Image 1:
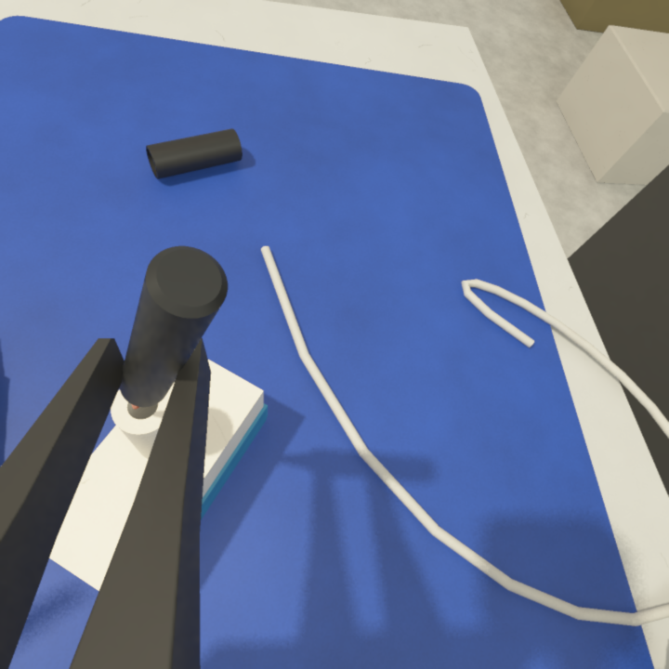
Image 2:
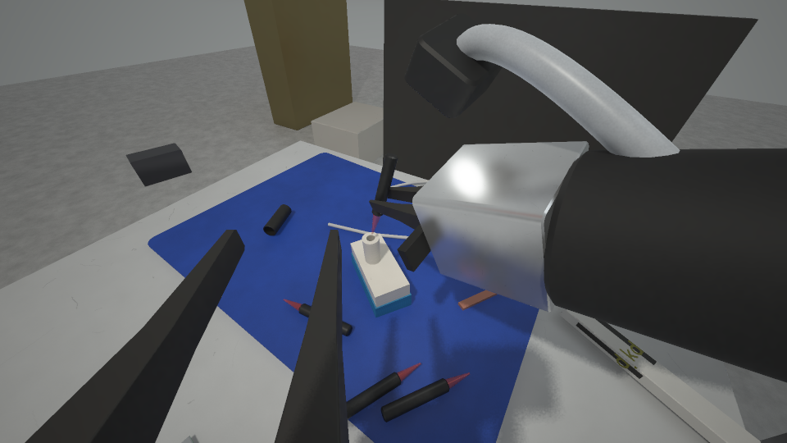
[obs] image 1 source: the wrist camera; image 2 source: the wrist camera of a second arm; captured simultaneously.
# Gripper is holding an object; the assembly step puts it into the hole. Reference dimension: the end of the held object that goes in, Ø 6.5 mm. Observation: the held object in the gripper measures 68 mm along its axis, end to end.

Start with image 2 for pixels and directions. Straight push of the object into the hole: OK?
No. Swing the object's rear end 18 deg to the left and 9 deg nearer to the camera, pivoting on its tip. Shift the object 2 mm to the left and 2 mm further from the camera. Then push it straight in.
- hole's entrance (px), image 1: (142, 405)
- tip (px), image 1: (135, 406)
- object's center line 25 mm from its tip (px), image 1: (147, 377)
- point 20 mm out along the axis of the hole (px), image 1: (122, 371)
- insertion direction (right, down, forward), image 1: [-0.14, 0.48, 0.87]
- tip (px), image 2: (372, 233)
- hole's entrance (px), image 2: (370, 238)
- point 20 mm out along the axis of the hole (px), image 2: (368, 220)
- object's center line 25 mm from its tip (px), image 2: (378, 207)
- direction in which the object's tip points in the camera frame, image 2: [-0.24, 0.83, 0.51]
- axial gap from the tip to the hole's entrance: 6 mm
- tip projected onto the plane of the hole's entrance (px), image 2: (372, 239)
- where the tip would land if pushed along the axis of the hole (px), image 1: (141, 415)
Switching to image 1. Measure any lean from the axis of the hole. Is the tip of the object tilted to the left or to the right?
The tip is tilted to the left.
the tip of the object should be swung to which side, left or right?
right
